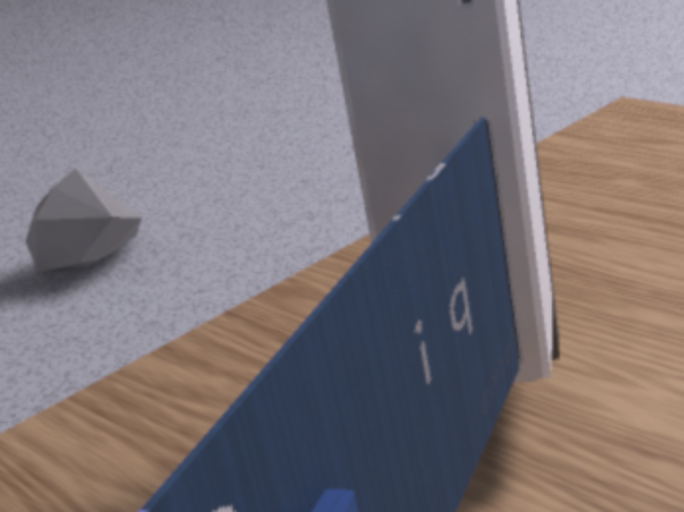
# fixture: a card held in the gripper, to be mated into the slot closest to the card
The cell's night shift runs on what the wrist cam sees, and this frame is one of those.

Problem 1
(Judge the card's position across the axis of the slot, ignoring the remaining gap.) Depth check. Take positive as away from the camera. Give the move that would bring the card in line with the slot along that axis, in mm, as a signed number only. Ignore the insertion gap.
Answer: +7
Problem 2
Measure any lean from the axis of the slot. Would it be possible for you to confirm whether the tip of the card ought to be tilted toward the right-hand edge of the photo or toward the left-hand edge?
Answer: It ought to be tilted toward the left-hand edge.
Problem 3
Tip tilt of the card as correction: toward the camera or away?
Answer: As correction, the tip should be tilted 6° away from the camera.
